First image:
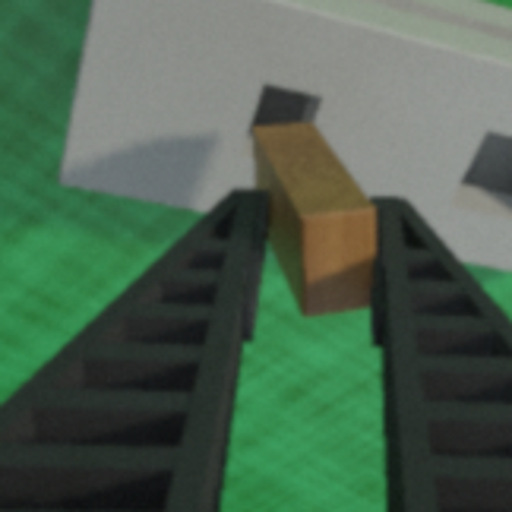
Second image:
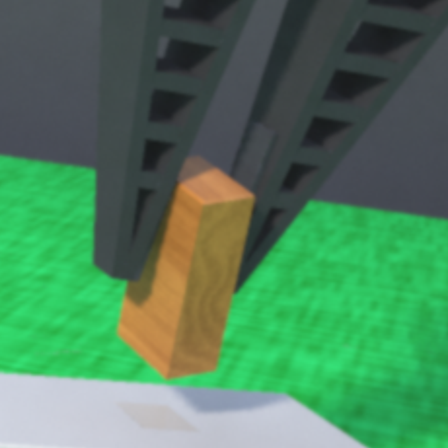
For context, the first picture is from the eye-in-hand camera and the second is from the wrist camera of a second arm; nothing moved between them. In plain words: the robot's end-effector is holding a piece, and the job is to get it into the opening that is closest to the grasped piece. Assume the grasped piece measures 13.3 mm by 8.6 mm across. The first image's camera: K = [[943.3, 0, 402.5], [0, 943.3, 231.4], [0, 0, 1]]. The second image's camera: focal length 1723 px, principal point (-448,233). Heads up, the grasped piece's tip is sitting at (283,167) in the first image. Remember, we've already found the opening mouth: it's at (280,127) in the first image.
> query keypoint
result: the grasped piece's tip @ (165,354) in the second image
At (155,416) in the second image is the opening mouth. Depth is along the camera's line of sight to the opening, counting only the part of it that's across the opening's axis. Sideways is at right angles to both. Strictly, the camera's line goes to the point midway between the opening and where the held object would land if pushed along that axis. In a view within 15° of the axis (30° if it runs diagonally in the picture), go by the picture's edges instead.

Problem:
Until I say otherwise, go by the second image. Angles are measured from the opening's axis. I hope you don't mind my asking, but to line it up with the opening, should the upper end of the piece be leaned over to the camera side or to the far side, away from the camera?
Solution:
Far side
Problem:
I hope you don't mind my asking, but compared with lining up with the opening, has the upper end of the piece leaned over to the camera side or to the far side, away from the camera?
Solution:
Camera side
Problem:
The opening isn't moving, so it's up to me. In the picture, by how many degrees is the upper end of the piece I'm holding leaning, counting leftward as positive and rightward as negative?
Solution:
-2°
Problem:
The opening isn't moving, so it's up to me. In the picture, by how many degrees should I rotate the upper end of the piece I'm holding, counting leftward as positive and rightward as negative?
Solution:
2°
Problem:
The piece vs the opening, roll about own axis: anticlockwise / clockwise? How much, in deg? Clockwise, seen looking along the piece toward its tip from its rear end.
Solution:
Anticlockwise, 16°
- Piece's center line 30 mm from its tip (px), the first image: (337,262)
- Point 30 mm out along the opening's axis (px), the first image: (290,263)
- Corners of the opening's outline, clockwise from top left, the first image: (264,83), (323,97), (296,167), (240,155)
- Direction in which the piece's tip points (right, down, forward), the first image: [-0.31, -0.42, 0.85]
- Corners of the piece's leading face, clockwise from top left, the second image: (120,337), (163,329), (211,371), (166,380)
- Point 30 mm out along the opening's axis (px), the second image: (184,228)
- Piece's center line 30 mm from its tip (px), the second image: (200,182)
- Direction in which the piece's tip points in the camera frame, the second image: [0.00, 0.87, 0.49]
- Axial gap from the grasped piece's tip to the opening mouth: 10.1 mm
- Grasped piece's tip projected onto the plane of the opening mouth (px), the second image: (155,416)
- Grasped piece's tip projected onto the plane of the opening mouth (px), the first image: (281,126)
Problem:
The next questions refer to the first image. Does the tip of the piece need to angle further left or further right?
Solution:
Further right
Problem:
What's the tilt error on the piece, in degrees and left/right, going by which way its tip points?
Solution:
10° left
